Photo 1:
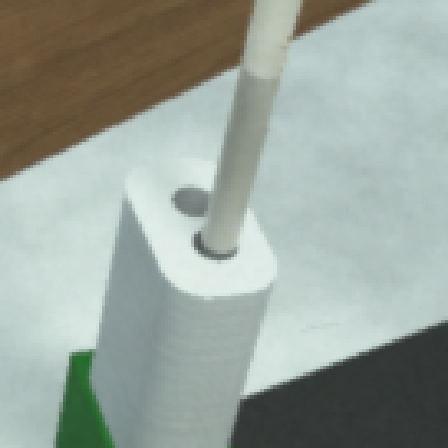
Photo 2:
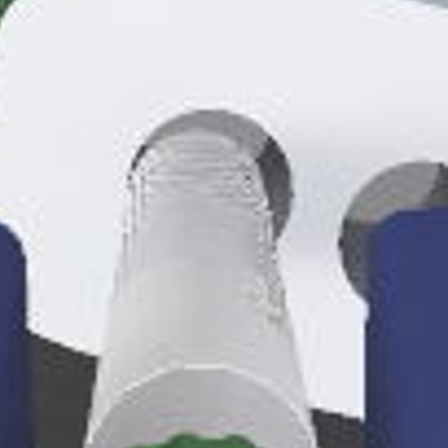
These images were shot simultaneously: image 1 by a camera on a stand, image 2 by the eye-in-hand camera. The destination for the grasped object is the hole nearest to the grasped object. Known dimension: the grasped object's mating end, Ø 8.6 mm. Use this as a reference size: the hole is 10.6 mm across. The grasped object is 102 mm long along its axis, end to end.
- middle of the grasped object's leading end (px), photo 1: (219, 241)
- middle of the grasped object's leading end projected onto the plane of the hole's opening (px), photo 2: (196, 192)
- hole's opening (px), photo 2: (210, 191)
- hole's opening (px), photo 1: (215, 244)
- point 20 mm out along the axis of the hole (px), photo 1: (231, 179)
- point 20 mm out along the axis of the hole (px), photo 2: (212, 238)
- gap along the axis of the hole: 2 mm
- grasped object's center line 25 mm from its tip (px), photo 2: (197, 258)
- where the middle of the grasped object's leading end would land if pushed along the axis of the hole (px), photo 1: (217, 246)
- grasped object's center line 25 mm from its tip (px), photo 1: (239, 158)
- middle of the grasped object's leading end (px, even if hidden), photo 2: (196, 196)
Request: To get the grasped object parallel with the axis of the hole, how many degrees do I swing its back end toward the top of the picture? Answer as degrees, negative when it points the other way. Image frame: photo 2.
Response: 0
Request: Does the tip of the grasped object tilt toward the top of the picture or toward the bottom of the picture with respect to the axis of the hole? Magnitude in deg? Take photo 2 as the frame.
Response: 0°
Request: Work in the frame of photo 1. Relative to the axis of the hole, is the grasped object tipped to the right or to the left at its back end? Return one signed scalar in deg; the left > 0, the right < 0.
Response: 0
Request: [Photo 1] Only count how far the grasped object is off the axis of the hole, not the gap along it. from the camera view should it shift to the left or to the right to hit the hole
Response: to the left
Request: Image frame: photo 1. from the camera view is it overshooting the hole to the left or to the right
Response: to the right
